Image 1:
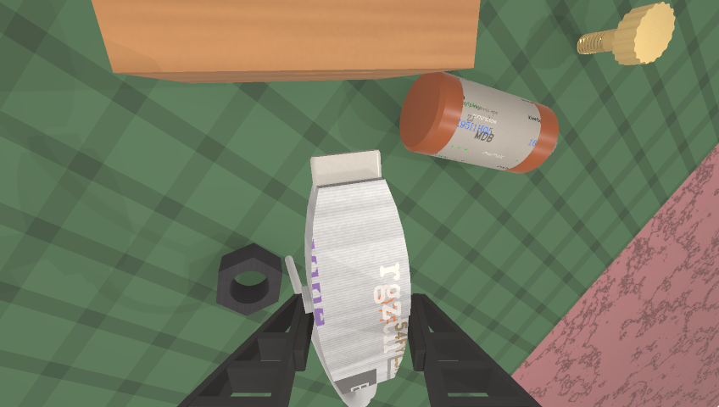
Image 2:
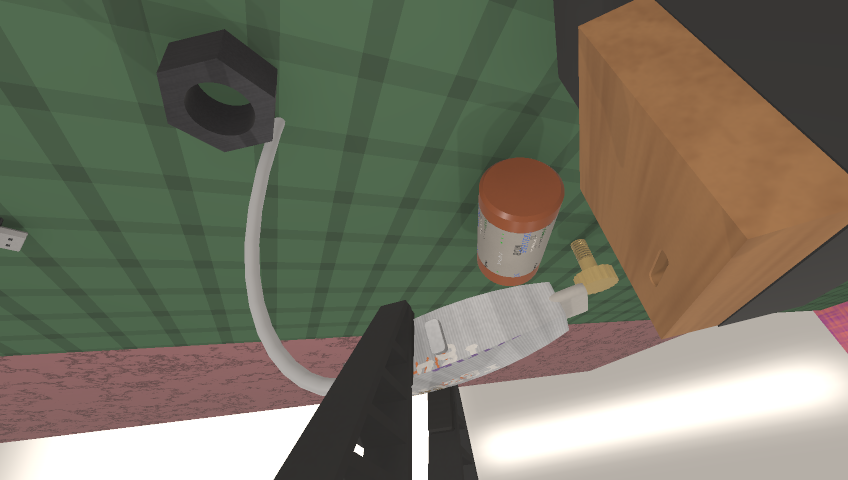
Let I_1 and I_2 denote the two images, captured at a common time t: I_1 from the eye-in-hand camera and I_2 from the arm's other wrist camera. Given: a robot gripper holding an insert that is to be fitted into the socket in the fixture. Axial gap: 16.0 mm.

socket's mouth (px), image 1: (333, 73)
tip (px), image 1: (345, 153)
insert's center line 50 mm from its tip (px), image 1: (361, 341)
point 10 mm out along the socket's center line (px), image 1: (336, 124)
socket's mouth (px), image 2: (657, 269)
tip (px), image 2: (585, 297)
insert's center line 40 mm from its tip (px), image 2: (431, 356)
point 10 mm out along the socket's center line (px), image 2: (610, 283)
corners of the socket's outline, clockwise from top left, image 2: (660, 248), (668, 261), (655, 287), (648, 276)
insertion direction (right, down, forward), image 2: [0.91, -0.33, -0.23]
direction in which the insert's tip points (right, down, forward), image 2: [0.89, -0.41, -0.20]
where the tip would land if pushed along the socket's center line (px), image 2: (659, 275)
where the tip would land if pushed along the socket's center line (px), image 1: (342, 72)
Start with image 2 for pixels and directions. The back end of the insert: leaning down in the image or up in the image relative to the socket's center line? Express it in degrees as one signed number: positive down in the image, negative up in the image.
5
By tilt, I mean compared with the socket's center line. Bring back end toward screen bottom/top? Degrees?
Toward screen top, 5°
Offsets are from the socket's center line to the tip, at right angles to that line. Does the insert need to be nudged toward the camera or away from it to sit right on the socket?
Toward it
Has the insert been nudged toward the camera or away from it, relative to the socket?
Away from it
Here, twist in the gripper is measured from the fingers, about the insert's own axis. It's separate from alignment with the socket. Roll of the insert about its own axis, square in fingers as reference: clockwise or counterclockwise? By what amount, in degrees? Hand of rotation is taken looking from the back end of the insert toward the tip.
clockwise, 17°
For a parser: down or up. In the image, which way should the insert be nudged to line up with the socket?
up
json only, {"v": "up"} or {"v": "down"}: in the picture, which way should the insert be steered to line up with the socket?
{"v": "up"}
